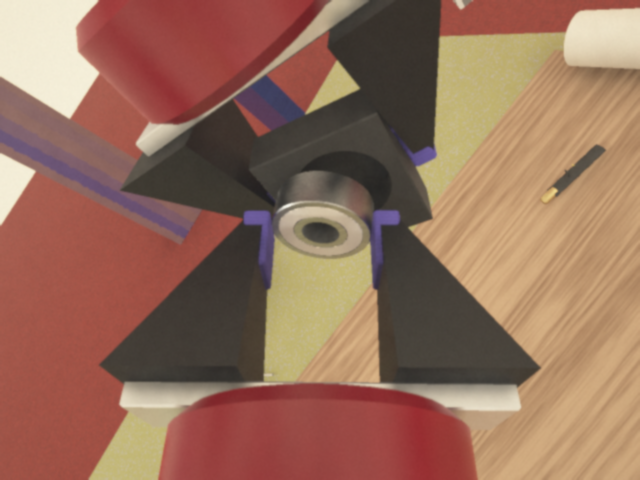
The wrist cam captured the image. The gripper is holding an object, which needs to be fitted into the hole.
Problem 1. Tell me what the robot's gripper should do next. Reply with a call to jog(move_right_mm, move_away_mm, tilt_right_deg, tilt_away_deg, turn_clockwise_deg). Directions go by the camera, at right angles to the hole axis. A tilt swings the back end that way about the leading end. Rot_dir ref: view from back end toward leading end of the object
jog(6.0, -1.8, 8, -7, 0)
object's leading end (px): [325, 203]
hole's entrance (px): [343, 189]
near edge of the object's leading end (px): [322, 171]
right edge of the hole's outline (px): [391, 188]
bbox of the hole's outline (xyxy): [295, 151, 391, 221]
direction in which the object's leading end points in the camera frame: [0.13, -0.83, 0.54]
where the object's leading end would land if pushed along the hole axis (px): [325, 193]
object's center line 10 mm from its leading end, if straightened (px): [325, 226]
